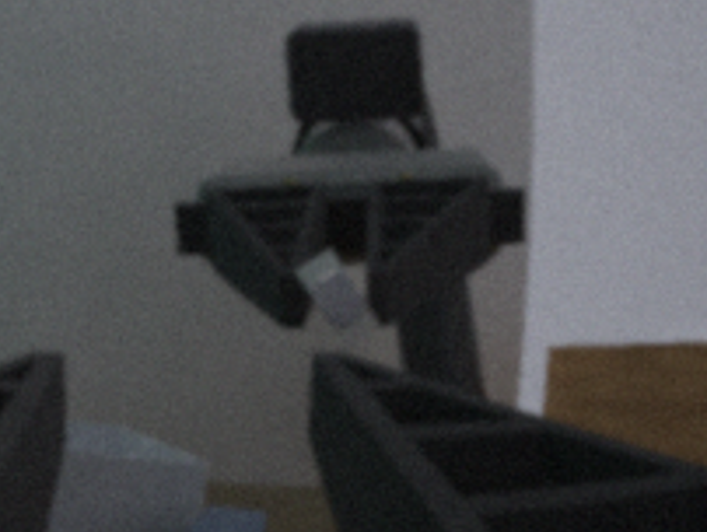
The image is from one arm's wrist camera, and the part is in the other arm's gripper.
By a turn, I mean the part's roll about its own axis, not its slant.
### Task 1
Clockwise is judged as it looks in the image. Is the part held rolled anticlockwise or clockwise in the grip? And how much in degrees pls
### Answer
Anticlockwise, 31°
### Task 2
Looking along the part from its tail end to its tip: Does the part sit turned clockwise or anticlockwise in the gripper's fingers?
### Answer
Clockwise
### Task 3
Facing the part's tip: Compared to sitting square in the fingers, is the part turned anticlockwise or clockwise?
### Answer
Anticlockwise
